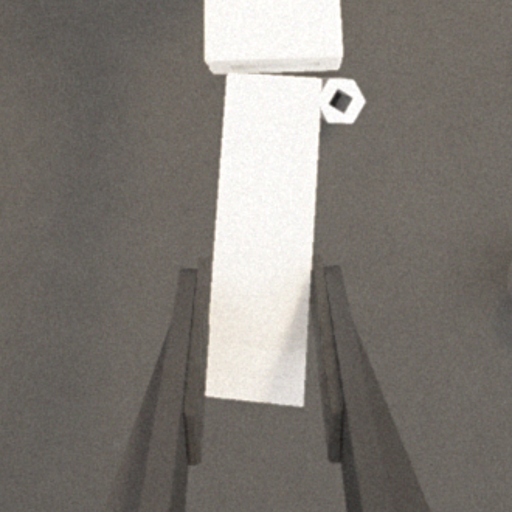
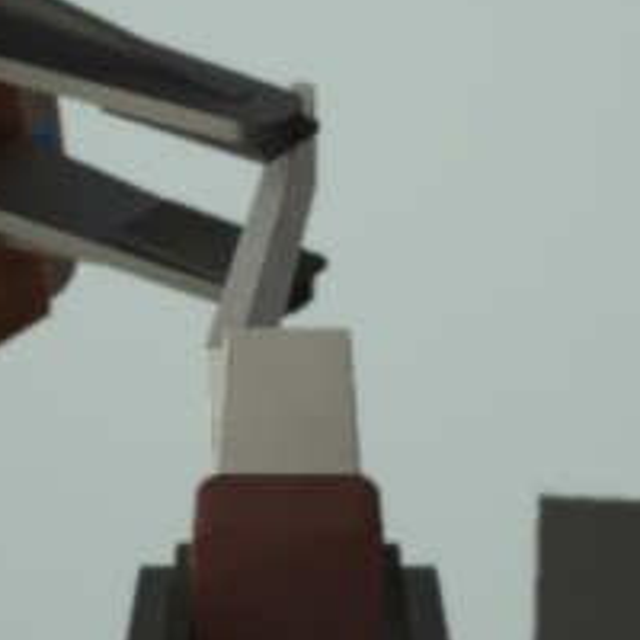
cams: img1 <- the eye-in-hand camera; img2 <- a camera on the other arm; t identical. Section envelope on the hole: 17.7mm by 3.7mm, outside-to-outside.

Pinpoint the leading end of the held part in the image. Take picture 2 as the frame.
x=223, y=414

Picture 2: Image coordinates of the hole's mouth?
x=287, y=434

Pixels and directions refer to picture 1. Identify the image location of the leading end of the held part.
x=274, y=76

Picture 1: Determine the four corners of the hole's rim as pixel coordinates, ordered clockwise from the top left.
x=229, y=65, x=318, y=61, x=318, y=66, x=230, y=69

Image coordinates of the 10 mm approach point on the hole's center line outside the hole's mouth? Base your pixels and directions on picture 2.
x=287, y=376

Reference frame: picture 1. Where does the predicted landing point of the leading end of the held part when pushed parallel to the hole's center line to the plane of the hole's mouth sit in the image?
x=274, y=57

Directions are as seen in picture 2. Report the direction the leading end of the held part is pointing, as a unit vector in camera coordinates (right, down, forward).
[-0.16, 0.46, -0.88]

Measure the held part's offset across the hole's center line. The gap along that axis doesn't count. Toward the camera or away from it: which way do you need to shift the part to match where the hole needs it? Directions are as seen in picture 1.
Away

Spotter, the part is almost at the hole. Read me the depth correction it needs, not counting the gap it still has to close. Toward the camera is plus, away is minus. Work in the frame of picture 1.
-6.8 mm

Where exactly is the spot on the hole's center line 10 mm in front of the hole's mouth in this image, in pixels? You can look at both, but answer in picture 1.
x=275, y=115

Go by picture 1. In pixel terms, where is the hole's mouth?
x=274, y=65

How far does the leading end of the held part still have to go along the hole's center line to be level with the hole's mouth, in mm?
3.6 mm

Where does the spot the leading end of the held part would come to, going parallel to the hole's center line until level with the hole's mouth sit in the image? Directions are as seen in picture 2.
x=222, y=436

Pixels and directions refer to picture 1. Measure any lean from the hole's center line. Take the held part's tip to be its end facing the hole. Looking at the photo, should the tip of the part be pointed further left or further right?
It should be pointed further left.

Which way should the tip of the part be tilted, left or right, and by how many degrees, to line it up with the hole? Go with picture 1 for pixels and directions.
Left, 6 degrees

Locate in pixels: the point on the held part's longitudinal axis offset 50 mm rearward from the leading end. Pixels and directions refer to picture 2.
x=296, y=160

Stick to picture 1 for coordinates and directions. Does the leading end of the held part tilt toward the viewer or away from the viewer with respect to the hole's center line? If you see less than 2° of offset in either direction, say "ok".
toward

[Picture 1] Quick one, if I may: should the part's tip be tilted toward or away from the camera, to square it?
Away

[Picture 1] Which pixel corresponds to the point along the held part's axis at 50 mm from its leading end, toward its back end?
x=256, y=356

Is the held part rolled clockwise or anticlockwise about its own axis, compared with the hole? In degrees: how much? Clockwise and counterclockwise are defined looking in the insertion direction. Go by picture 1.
0°

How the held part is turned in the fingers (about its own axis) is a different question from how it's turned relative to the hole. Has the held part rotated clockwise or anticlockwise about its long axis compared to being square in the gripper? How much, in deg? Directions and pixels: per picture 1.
anticlockwise, 4°

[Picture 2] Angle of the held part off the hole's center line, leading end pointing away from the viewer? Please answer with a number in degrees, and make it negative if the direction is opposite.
6

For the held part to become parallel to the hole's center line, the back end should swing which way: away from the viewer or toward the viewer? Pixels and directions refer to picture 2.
away

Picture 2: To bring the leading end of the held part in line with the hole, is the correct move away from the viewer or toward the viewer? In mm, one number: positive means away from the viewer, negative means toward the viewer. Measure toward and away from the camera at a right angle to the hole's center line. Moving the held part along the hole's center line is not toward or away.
-0.5

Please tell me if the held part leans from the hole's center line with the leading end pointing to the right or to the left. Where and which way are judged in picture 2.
left

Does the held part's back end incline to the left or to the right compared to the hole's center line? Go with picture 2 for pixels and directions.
right
